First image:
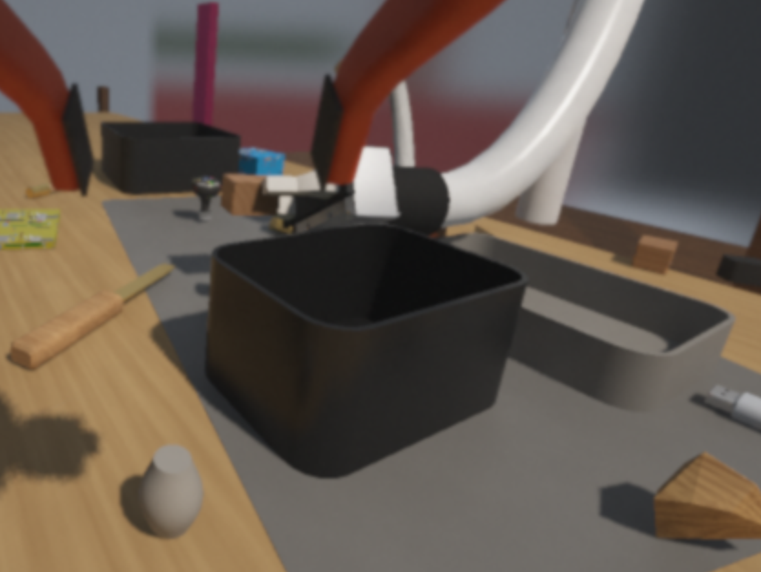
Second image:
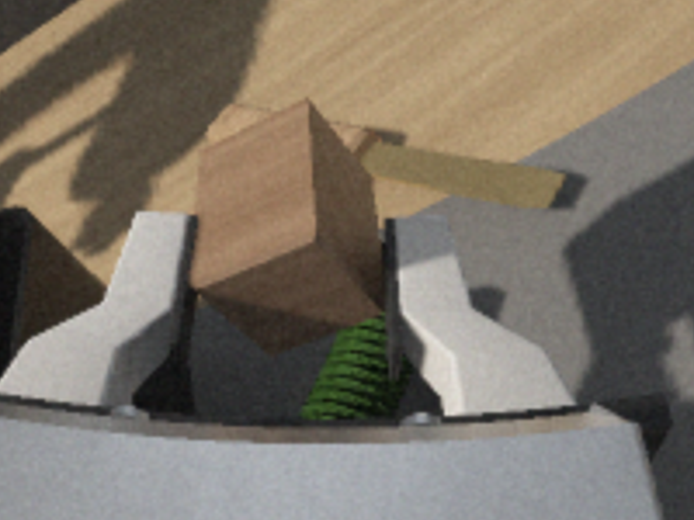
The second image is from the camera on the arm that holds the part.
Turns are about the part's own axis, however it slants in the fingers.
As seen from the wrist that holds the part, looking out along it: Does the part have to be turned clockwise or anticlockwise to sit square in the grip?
clockwise
